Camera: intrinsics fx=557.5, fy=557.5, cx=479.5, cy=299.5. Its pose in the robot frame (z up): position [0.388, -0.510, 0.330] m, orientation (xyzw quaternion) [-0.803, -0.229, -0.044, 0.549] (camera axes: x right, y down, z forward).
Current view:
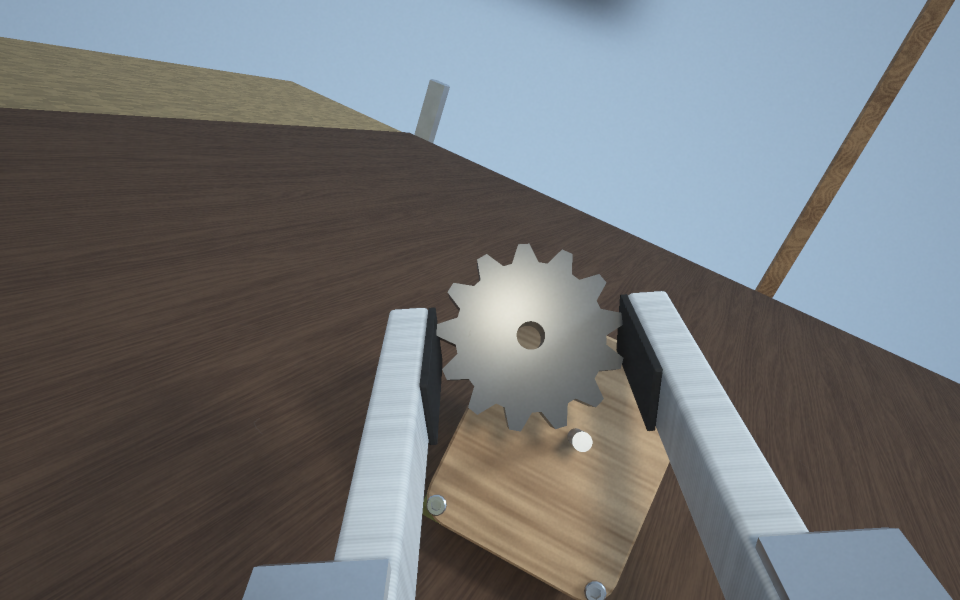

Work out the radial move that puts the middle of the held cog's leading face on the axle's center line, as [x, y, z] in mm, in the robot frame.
[26.4, -9.9, -16.5]

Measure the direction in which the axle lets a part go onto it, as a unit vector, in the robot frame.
[0.00, 0.86, -0.51]

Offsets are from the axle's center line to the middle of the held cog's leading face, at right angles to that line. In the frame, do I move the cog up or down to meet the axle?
down

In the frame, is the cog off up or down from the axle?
up

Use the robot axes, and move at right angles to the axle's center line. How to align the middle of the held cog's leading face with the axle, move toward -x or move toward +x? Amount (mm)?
26 mm +x

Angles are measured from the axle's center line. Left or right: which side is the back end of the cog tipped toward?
Right

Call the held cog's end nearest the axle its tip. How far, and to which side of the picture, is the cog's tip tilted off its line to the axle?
6° to the left

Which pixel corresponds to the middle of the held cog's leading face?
x=527, y=339

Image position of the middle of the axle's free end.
x=582, y=441

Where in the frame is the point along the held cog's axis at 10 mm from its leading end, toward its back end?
x=530, y=335

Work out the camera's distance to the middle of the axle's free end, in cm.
16.8 cm

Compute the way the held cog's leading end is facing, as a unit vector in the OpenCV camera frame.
[0.00, 0.16, 0.99]

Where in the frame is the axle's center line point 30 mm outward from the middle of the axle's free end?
x=591, y=449

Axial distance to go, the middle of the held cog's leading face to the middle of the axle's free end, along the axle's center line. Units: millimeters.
Unclear from nearly end-on: roughly 2 to 20 mm. A side view would settle it.

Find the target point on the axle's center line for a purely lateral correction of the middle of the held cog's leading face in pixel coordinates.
x=584, y=443

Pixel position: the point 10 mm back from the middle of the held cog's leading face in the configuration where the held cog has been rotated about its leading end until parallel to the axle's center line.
x=526, y=334

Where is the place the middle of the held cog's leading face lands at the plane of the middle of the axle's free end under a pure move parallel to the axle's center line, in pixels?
x=527, y=342
